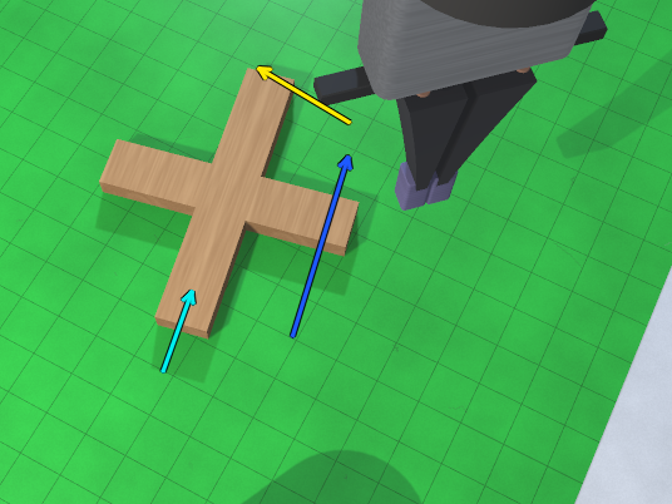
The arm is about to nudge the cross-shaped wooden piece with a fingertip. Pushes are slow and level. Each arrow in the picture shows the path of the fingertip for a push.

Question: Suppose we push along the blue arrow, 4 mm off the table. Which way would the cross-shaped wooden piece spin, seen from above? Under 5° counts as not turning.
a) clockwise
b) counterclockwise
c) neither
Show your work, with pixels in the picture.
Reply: The push goes from (292, 335) to (348, 157).
In the picture, it goes mostly up.
The center of mass is at (228, 196).
The push's line passes right of the center of mass.
Pushing up, right of the center of mass, turns it counterclockwise.
Answer: b
